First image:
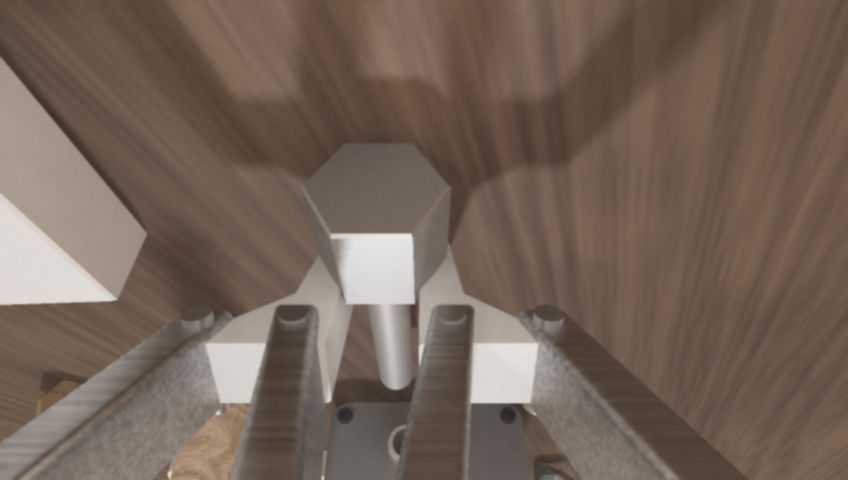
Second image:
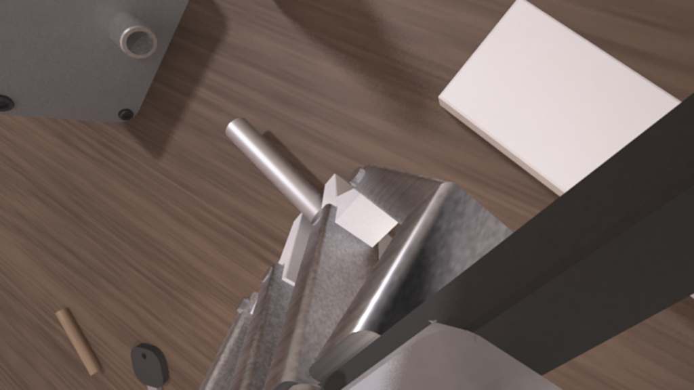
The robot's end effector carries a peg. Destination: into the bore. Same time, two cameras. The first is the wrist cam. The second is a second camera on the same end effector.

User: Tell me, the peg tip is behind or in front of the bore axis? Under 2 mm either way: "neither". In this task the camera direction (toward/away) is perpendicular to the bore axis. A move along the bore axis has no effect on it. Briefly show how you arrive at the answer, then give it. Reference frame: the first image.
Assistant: The first image: tip at [396, 373], bore at [405, 442]
The second image: tip at [236, 127], bore at [140, 43]
Let g be the gap along the axis, d the offset away from the first image's camera, and s the offset to the right in the first image
s ≈ -0.1 mm
In the first image it looks 18.6 mm out along the axis: 0.26 g + 0.96 d = 18.6
In the second image it looks 35.6 mm out along the axis: 0.65 g + 0.59 d + 0.47 s = 35.6
Solving: g = 49.4 mm, d = 6.0 mm
Answer: Behind

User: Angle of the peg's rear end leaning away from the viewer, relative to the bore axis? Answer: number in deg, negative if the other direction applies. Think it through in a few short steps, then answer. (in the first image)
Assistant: Tip at [396, 373]
50 mm back along its center line: [385, 275]
If it were straight, that would be at [384, 277]
The difference has a component of 1.2 px away from the viewer
At about 4.04 px/mm, that's 1.2 / 4.04 = 0.3 mm
Its rear end leans asin(0.3 / 50) = 0° that way
Answer: 0

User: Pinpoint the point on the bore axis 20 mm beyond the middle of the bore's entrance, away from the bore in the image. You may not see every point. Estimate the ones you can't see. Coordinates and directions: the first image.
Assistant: [403, 425]

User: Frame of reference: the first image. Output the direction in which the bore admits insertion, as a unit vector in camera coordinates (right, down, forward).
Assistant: [0.01, 0.61, 0.79]

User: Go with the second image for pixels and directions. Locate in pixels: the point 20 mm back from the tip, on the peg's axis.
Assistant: [271, 163]

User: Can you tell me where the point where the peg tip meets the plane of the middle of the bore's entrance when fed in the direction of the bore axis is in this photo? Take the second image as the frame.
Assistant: [155, 45]

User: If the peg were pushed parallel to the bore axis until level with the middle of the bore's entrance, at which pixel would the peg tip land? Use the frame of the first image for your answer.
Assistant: [403, 426]
